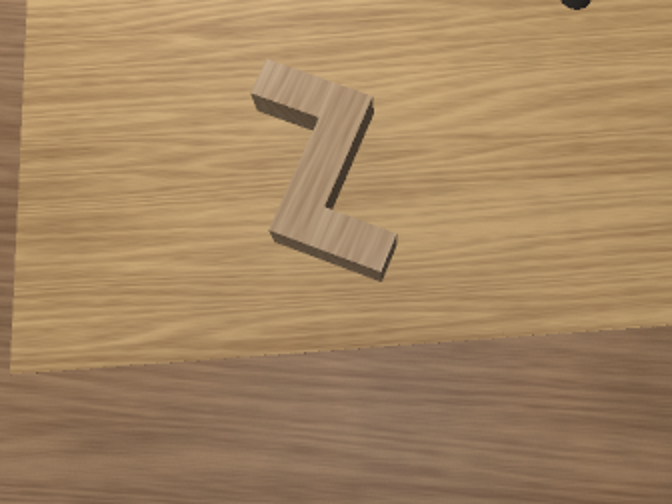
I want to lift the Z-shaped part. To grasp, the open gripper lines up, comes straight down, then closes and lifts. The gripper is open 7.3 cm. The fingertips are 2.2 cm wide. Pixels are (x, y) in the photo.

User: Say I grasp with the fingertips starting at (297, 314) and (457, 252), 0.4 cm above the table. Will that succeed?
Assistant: No.
